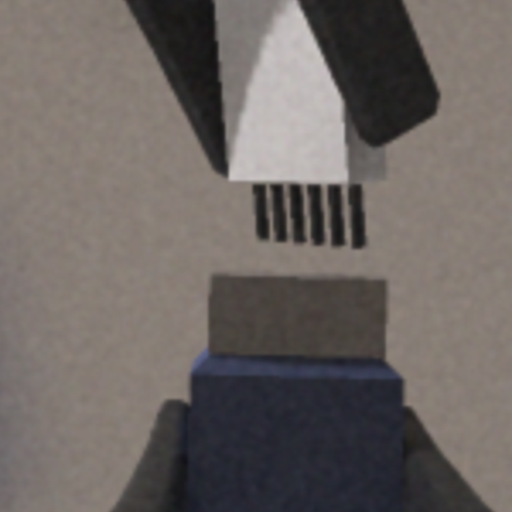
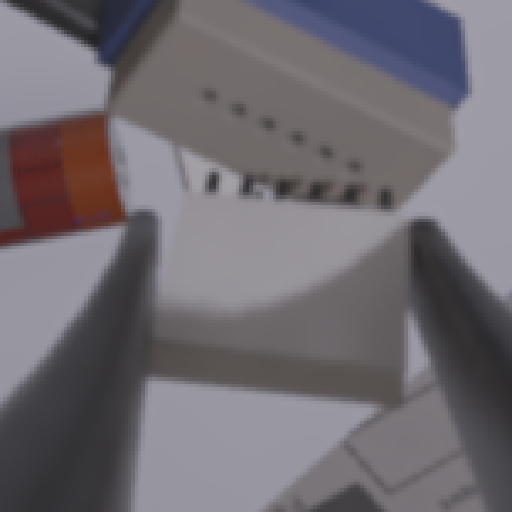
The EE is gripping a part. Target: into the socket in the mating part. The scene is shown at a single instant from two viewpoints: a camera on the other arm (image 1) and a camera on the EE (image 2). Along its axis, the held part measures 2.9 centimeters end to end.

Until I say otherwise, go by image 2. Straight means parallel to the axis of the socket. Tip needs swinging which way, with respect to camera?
Toward the camera.

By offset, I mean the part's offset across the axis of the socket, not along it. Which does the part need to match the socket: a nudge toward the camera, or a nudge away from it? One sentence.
It needs a nudge toward the camera.

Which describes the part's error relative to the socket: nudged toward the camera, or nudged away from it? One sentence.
It's nudged away from the camera.

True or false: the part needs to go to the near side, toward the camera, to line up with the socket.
True

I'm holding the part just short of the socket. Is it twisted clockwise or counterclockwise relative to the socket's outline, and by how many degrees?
Counterclockwise, 29 degrees.

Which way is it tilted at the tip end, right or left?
right

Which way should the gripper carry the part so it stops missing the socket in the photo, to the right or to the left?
It should carry it to the left.
